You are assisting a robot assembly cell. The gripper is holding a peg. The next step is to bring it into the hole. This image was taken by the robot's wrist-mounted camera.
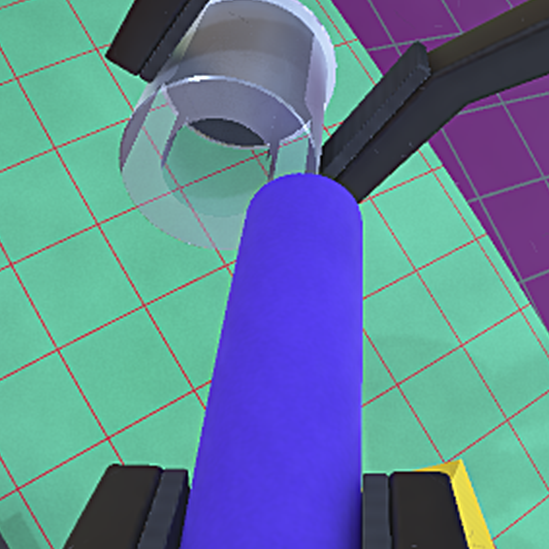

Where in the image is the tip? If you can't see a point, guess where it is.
(304, 219)

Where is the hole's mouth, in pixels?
(217, 168)

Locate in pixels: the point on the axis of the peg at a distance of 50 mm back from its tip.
(279, 464)

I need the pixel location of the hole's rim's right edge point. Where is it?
(273, 178)

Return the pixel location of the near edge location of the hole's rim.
(225, 119)

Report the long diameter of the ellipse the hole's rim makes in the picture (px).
113 px

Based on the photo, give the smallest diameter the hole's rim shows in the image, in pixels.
97 px

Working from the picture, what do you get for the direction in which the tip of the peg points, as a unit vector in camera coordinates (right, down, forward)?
[0.02, -0.67, 0.74]

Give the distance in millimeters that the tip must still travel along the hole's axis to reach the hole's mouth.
7.8 mm

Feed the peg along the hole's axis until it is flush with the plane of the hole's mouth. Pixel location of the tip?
(307, 192)

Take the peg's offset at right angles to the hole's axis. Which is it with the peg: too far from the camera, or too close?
Too far from the camera, 1.4 mm.

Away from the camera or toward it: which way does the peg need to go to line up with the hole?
toward

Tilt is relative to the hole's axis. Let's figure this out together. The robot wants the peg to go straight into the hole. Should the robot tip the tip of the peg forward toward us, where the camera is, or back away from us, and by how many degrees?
Forward toward us, 2 degrees.

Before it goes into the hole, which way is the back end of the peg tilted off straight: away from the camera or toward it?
The back end is tilted 2° toward the camera.

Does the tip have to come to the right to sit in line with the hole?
no

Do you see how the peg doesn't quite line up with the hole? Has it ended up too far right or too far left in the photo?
It's ended up too far right.

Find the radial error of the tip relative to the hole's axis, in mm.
14.5 mm
